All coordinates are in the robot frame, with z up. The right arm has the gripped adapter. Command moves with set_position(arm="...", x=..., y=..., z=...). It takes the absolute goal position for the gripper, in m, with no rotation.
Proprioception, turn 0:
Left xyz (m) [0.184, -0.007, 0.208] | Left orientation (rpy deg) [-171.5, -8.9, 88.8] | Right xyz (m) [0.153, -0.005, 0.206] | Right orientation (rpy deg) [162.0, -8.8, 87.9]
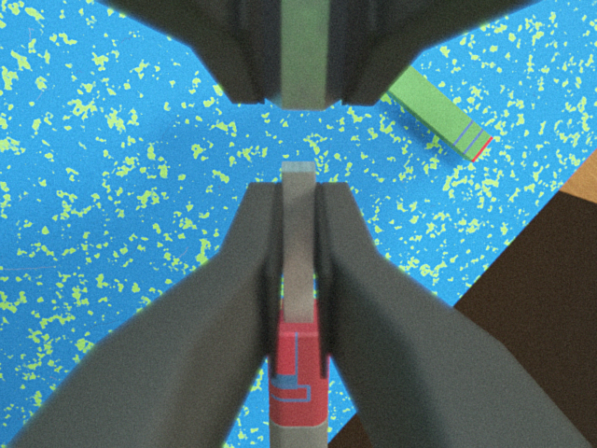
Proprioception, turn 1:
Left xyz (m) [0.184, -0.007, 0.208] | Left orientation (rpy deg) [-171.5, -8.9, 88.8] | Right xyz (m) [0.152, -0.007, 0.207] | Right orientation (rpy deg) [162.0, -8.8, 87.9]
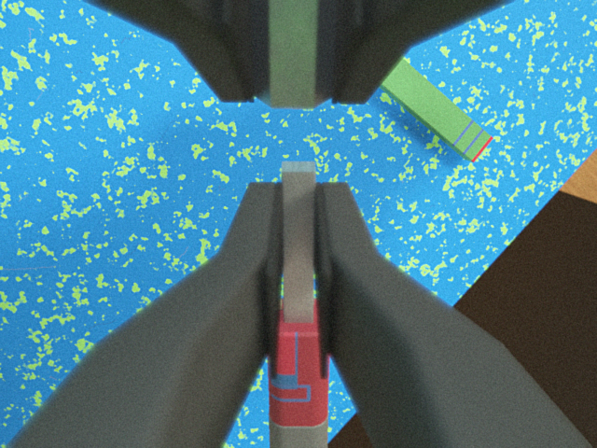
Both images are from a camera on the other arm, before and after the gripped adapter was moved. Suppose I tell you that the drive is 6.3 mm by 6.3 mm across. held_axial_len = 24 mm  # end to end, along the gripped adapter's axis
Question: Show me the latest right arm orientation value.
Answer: [162.0, -8.8, 87.9]
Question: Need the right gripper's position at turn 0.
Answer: [0.153, -0.005, 0.206]
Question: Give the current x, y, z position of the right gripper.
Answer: [0.152, -0.007, 0.207]
